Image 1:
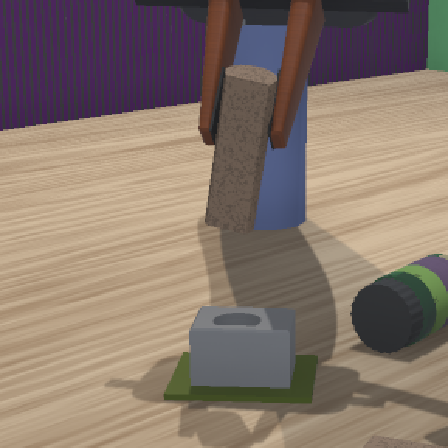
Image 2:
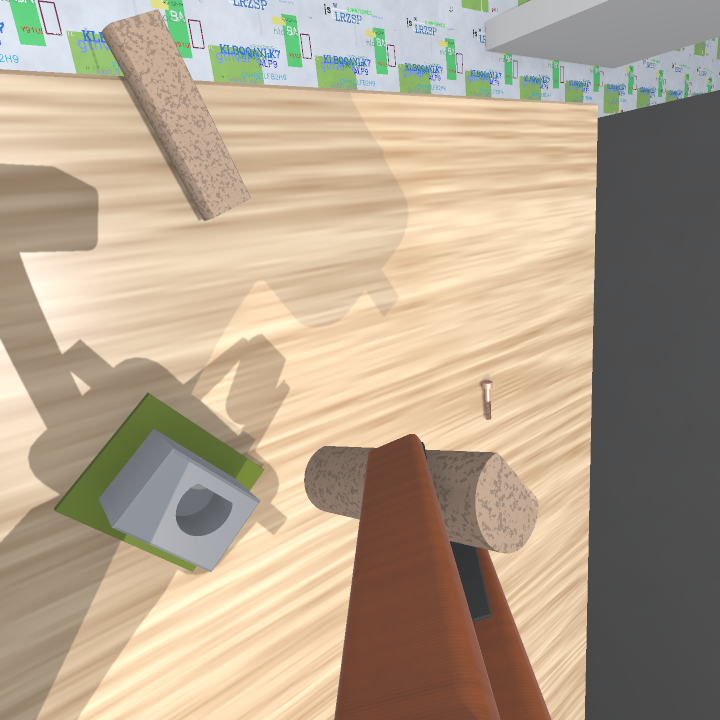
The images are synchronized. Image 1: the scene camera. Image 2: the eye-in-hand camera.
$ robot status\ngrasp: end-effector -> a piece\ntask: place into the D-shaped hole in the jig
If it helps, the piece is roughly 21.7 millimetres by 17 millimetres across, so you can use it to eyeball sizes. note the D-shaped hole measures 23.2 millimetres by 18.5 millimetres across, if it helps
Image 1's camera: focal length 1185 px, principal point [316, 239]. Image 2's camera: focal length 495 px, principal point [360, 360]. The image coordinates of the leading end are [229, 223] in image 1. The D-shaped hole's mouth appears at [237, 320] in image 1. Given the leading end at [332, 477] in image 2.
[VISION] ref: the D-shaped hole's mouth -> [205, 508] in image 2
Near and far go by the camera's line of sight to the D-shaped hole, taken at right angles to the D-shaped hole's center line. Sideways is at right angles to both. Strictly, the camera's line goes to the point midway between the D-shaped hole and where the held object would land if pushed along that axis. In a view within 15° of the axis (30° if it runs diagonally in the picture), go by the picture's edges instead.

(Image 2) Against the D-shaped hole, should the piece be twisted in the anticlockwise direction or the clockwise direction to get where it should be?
anticlockwise
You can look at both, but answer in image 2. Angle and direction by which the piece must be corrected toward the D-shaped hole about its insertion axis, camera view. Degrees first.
7.1° counterclockwise
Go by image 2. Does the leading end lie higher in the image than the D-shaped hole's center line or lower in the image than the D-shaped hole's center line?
Higher
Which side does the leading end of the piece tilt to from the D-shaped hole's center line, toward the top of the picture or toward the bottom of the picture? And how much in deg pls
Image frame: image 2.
Down, 11.3°
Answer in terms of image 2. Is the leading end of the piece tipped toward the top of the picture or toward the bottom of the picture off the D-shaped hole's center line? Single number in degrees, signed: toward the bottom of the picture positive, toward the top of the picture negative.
+11.3
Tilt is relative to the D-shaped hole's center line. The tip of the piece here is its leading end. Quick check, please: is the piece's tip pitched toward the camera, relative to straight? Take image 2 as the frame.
No
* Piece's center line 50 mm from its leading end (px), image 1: [245, 118]
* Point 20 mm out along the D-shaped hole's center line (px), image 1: [236, 280]
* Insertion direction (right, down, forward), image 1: [-0.01, 0.97, 0.26]
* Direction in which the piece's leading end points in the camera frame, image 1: [-0.16, 0.87, 0.47]
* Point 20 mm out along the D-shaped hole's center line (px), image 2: [224, 529]
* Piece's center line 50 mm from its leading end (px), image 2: [444, 492]
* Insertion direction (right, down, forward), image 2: [-0.60, -0.16, 0.79]
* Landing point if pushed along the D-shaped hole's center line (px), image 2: [257, 430]
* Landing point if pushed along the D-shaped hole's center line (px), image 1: [231, 347]
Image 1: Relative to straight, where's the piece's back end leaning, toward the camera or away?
It's leaning toward the camera.
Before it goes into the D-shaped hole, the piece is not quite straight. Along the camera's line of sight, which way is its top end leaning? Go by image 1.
Toward the camera
